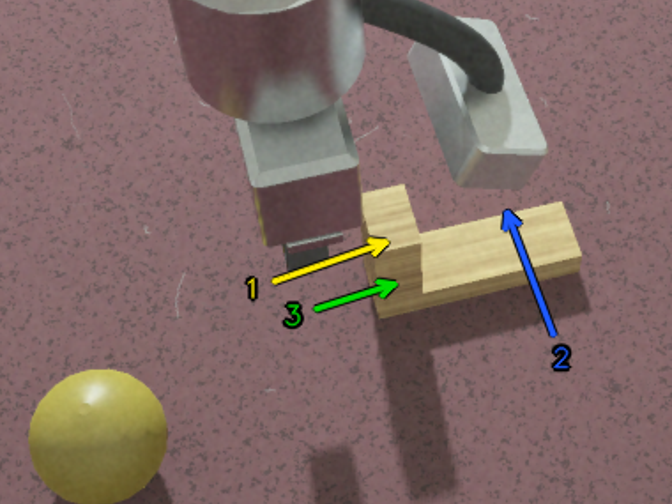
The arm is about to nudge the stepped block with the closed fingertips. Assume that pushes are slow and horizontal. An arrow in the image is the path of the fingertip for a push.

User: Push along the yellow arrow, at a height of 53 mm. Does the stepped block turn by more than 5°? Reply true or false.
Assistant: false
